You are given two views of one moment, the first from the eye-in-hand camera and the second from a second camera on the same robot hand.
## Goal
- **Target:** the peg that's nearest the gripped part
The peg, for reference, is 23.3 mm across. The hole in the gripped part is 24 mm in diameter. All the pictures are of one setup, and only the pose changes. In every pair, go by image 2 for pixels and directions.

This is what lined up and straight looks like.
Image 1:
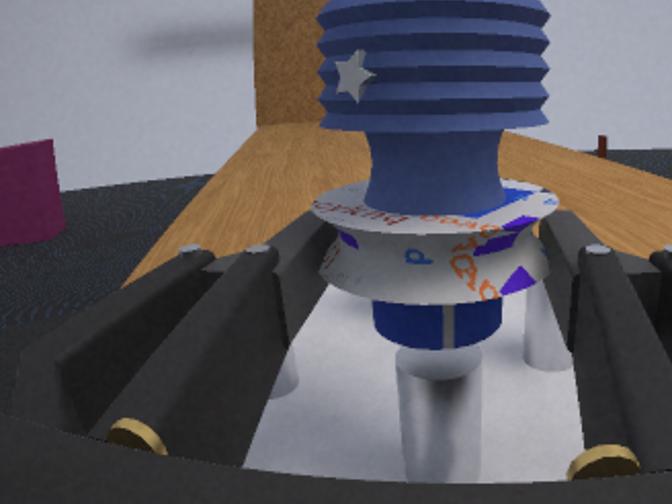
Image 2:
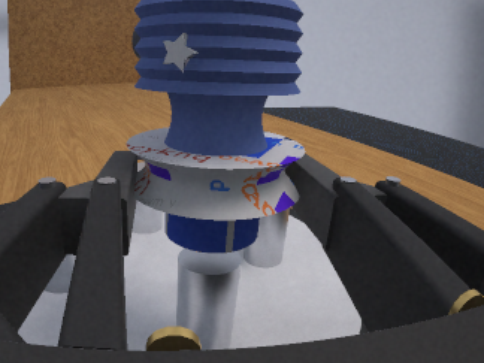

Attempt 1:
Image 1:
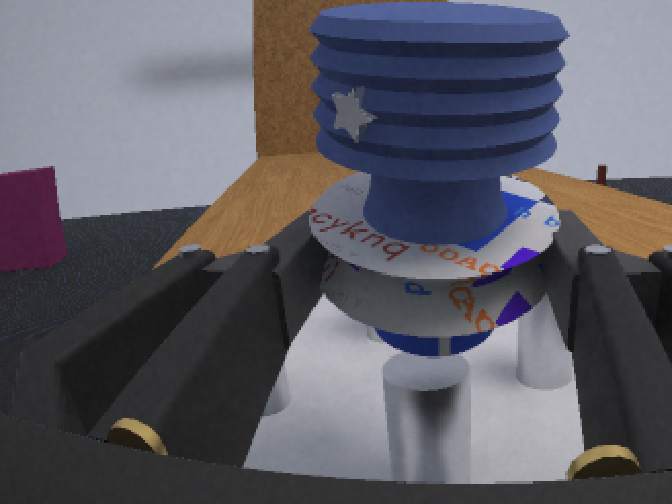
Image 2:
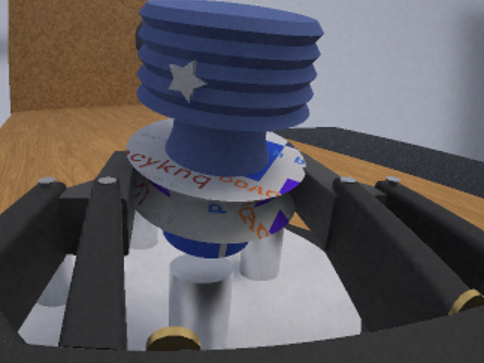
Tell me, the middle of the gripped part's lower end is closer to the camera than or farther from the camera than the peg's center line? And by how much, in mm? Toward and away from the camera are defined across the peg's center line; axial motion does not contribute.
6 mm farther
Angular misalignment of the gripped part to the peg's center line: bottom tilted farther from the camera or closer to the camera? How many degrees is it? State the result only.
15.2° farther
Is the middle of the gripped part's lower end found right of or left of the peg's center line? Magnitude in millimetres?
1 mm right
